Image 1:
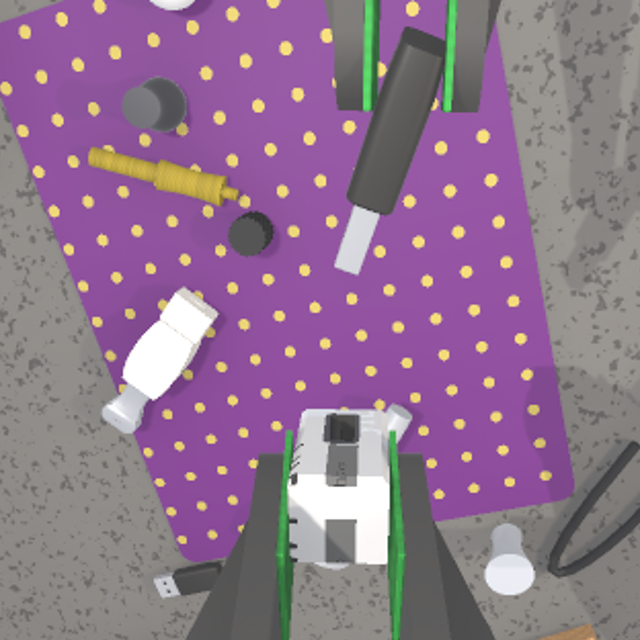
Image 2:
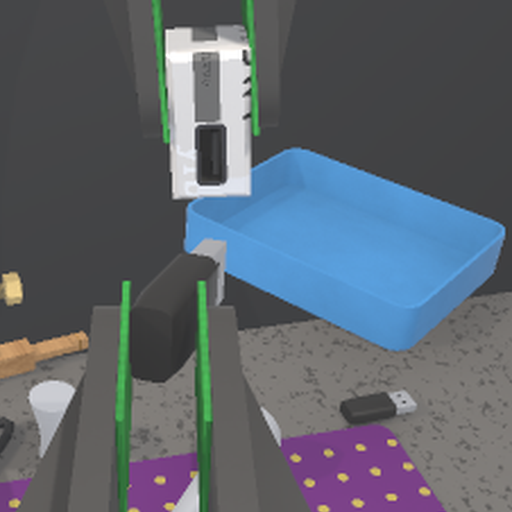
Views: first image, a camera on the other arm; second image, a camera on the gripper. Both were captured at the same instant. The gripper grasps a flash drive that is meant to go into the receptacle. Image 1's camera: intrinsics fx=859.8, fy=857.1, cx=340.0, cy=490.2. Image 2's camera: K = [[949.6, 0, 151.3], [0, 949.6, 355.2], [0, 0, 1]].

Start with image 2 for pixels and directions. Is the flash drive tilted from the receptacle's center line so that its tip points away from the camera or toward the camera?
away
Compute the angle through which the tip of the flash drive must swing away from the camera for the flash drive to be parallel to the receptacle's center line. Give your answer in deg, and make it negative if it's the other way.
-14
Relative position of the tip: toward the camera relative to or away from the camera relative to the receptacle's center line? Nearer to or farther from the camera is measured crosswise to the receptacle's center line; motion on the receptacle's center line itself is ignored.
away
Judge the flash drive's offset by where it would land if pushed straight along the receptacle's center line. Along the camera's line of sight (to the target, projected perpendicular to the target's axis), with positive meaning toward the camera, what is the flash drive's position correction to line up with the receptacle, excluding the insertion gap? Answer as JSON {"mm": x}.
{"mm": 9.8}
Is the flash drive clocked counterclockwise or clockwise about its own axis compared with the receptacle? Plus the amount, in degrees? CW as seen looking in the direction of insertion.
clockwise, 3°
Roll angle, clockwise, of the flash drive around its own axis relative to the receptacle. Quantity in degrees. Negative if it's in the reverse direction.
3
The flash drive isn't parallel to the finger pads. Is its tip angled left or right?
right
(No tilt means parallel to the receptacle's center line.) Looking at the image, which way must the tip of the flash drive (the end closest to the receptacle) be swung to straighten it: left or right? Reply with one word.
left
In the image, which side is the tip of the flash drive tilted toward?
Right
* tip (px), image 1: (349, 258)
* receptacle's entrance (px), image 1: (342, 428)
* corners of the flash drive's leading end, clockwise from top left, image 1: (341, 240), (364, 248), (357, 276), (333, 267)
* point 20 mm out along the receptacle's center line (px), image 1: (343, 322)
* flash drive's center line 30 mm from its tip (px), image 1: (408, 89)
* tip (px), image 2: (213, 269)
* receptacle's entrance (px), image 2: (211, 155)
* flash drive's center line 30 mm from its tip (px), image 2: (163, 328)
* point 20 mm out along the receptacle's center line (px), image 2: (214, 200)
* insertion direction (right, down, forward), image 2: [0.01, -0.61, 0.79]
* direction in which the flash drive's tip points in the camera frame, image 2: [0.33, -0.40, 0.85]
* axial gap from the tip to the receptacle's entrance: 29.1 mm
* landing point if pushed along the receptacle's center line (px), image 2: (208, 197)
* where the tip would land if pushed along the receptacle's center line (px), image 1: (347, 408)
